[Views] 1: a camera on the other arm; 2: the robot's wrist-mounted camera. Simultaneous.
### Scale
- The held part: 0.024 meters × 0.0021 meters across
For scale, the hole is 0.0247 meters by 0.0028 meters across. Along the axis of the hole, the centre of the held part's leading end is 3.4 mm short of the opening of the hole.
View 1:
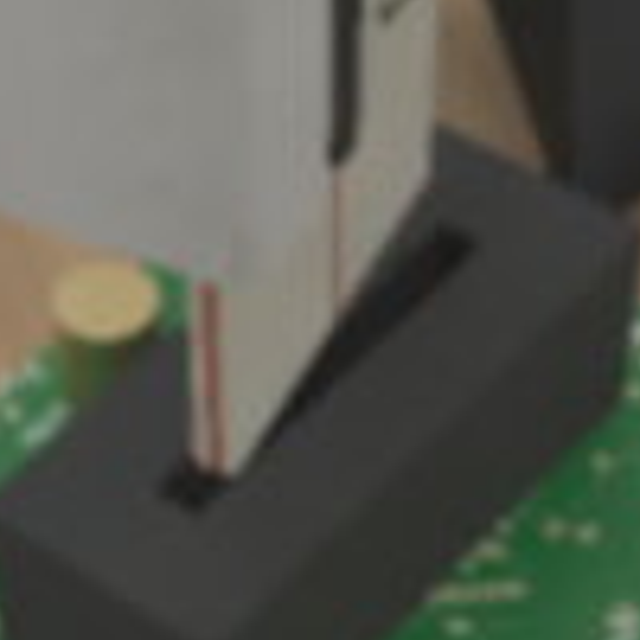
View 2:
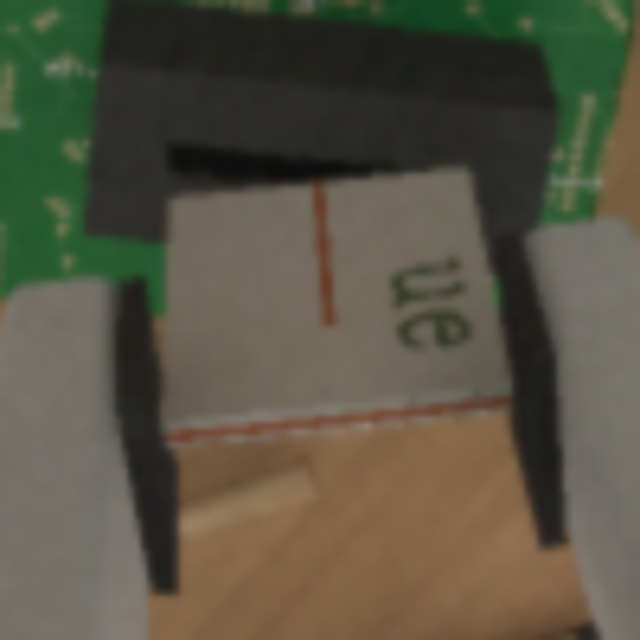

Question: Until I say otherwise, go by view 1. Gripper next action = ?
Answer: Twist the held part 13 degrees clockwise, as seen from its rear end. Then push it straight in.
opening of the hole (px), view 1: (321, 362)
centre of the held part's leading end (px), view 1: (317, 315)
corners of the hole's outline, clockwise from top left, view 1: (153, 487), (440, 222), (480, 243), (194, 512)
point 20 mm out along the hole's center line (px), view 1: (323, 67)
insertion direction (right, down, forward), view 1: [0.06, 0.57, 0.82]
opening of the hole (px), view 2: (319, 175)
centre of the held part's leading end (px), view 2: (319, 193)
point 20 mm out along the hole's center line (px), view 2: (330, 304)
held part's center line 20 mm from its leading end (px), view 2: (330, 326)
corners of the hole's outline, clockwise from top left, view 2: (171, 144), (470, 175), (465, 204), (167, 174)
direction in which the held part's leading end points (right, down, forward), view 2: [-0.14, -0.35, 0.93]
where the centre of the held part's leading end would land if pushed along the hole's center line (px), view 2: (318, 173)
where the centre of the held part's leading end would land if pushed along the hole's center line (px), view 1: (317, 361)

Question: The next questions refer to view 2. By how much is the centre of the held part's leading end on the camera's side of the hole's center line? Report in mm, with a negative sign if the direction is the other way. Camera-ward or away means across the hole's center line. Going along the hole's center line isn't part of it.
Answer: 0.2

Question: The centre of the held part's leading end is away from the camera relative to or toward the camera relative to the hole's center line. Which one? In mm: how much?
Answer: toward, 0.2 mm
